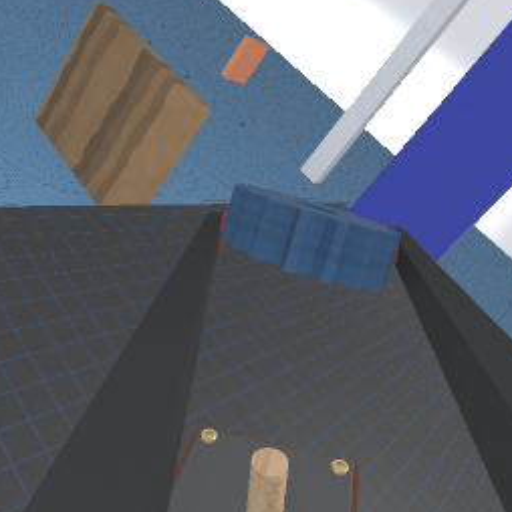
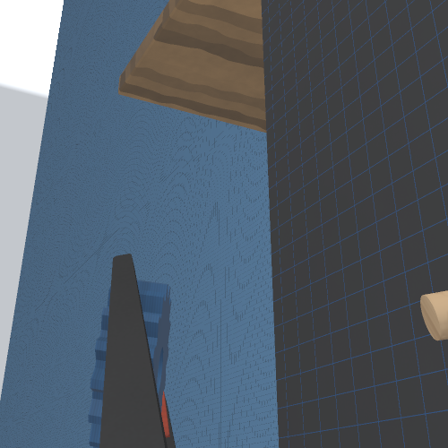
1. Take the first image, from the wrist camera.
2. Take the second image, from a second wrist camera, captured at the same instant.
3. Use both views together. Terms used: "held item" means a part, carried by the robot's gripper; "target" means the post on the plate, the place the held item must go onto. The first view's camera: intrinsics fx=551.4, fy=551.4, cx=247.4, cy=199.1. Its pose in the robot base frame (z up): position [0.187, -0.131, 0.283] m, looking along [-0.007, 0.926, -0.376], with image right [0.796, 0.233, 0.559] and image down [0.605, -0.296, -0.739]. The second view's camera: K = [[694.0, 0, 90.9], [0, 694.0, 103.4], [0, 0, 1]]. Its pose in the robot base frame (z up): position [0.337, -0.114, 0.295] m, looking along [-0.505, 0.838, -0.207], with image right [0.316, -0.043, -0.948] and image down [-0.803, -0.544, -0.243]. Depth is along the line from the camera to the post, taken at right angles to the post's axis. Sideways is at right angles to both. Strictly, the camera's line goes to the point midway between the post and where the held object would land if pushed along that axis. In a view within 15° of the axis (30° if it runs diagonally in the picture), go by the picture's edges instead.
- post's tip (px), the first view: [269, 461]
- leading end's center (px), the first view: [301, 258]
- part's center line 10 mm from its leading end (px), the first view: [313, 219]
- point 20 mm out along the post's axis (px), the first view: [276, 404]
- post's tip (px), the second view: [430, 317]
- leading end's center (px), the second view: [160, 370]
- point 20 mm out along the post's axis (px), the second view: [346, 332]
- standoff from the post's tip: 66.2 mm
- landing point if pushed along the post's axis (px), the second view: [437, 322]
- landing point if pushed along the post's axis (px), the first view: [276, 473]
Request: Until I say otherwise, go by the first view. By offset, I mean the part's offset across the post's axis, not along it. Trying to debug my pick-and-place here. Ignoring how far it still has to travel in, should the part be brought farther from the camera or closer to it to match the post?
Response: Farther
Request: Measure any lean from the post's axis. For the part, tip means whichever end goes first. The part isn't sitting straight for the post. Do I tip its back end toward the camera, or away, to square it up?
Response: Toward
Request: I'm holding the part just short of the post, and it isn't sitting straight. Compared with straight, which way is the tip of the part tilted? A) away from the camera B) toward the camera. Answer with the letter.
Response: B
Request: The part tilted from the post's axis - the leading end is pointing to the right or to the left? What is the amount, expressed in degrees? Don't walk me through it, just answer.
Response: left, 10 degrees
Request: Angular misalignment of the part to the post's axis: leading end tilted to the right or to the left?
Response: left
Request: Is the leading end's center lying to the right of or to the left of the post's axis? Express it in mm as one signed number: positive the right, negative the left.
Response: 2.3
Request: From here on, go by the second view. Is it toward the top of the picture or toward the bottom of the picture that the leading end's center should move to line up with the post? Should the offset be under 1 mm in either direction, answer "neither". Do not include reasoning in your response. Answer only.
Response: up
